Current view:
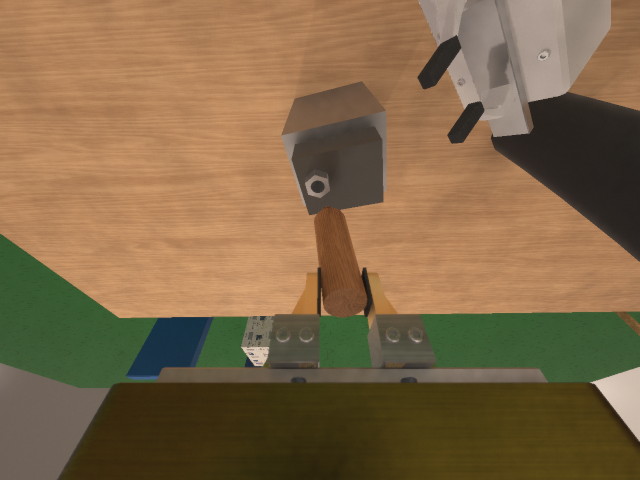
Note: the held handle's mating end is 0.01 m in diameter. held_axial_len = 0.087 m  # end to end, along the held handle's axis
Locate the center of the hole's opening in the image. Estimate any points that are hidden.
(317, 186)
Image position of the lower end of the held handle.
(327, 211)
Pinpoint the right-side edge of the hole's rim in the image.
(324, 186)
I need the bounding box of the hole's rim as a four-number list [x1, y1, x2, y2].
[310, 180, 324, 193]
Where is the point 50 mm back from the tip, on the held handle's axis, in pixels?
(335, 251)
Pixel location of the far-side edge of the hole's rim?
(317, 193)
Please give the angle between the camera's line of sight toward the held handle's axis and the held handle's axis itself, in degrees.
27°
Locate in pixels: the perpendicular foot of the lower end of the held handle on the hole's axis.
(317, 193)
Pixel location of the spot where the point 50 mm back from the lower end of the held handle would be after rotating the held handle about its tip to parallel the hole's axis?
(330, 261)
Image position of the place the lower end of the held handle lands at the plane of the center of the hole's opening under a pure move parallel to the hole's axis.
(327, 204)
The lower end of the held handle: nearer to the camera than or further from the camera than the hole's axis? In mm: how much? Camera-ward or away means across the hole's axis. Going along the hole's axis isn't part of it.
Further, 15.9 mm
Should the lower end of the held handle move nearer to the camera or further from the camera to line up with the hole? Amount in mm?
Nearer, 15.9 mm
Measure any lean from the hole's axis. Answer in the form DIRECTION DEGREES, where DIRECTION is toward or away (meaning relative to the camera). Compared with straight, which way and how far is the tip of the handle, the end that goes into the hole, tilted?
away 10
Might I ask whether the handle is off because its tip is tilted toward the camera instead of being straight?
No
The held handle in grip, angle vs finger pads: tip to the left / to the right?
Left
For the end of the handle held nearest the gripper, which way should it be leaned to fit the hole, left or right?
left
